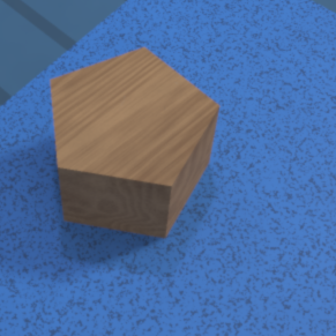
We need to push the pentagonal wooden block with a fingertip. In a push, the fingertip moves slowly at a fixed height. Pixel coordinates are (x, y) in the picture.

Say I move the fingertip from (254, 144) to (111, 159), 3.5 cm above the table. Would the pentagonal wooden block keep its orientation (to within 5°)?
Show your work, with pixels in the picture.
In the picture, it goes mostly left.
The center of mass is at (128, 144). Projected to the push's height, it's at (128, 124).
The push's line passes below the center of mass.
Pushing left, below the center of mass, turns it clockwise.
Answer: No.
